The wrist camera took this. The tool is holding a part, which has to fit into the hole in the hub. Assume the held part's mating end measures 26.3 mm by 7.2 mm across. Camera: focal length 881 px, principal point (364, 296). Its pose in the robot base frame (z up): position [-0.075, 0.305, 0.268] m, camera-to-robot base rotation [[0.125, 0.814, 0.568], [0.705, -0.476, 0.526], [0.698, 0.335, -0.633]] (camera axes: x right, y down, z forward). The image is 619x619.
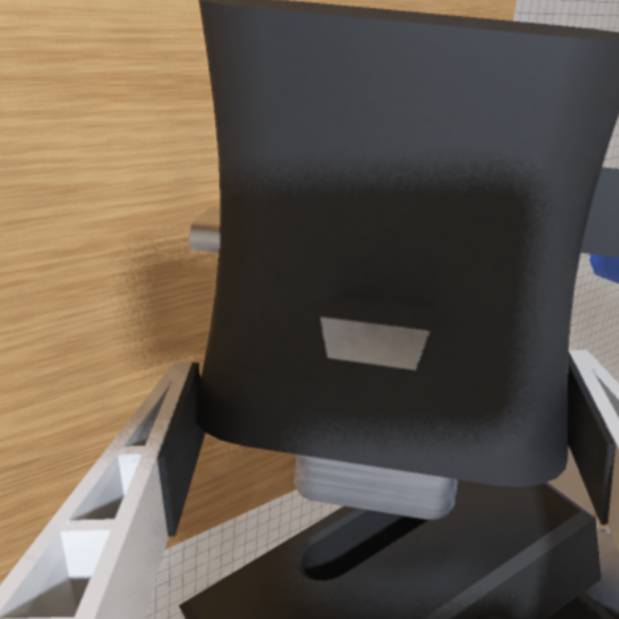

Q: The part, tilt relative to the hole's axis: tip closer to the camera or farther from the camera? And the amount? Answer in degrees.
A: Closer, 7.0 deg
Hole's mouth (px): (375, 524)
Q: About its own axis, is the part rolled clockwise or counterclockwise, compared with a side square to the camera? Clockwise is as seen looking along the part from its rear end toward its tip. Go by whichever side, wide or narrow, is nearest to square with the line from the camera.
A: Clockwise
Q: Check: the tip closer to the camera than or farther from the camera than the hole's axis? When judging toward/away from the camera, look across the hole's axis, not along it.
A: Closer
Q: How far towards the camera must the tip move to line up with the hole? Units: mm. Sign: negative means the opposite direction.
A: -2
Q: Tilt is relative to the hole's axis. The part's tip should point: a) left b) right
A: b
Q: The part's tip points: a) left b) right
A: a
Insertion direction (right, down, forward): [0.20, 0.84, 0.50]
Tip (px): (372, 498)
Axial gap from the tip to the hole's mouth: 8 mm
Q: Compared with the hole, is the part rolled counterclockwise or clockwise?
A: Clockwise
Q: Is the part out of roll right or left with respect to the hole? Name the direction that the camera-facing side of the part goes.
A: Left
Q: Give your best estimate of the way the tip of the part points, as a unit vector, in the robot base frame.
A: [0.95, -0.31, 0.03]
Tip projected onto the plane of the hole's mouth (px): (381, 531)
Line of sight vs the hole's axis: 45.9 deg
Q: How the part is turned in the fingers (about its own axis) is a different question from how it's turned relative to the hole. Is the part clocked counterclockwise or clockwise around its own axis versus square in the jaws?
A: Clockwise
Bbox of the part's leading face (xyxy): [297, 478, 448, 519]
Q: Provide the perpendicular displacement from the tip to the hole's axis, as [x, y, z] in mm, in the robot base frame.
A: [0.2, 0.5, -1.9]
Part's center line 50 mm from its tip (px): (401, 199)
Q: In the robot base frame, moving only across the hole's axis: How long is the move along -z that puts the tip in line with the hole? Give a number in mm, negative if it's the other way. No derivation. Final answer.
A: 2
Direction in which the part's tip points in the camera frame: [-0.08, 0.93, 0.35]
